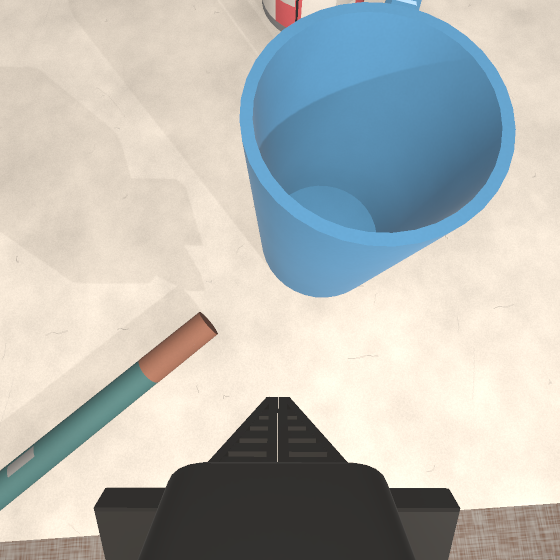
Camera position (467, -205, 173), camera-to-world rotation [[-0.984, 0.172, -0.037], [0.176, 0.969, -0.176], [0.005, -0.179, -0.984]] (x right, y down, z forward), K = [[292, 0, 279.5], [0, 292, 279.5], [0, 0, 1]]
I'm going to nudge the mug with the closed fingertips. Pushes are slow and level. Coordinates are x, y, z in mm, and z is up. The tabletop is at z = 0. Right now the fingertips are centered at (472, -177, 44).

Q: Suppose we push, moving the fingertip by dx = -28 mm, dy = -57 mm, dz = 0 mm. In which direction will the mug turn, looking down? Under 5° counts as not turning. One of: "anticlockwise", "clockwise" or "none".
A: none

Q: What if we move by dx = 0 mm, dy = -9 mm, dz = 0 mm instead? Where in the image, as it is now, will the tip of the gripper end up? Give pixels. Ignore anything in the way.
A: (274, 381)

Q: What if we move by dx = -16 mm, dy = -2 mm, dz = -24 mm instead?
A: (308, 382)

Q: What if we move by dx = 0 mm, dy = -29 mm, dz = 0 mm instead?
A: (266, 333)
